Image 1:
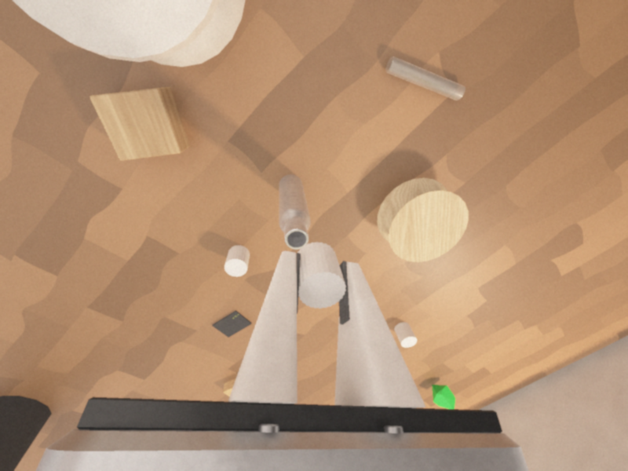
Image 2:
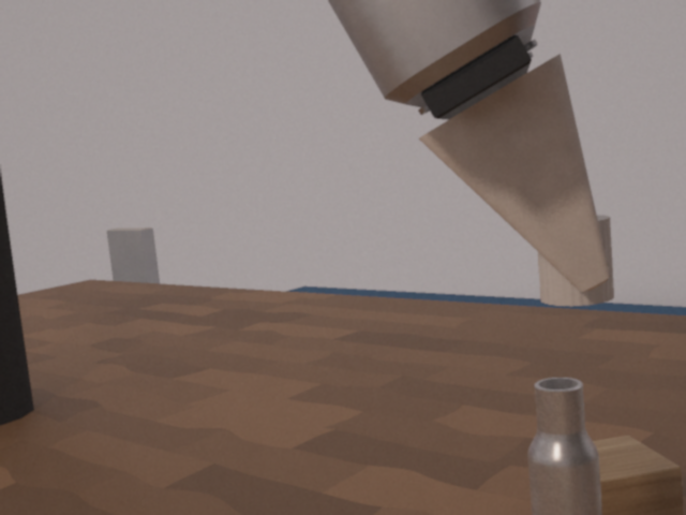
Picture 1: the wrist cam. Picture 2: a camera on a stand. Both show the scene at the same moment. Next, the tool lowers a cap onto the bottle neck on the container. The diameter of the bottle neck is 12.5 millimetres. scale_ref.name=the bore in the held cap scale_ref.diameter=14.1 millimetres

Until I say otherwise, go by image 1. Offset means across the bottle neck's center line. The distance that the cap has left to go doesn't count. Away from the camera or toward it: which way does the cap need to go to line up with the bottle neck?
away
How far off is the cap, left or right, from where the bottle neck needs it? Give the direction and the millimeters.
7 mm right
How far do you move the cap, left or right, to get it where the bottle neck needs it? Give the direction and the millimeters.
7 mm left
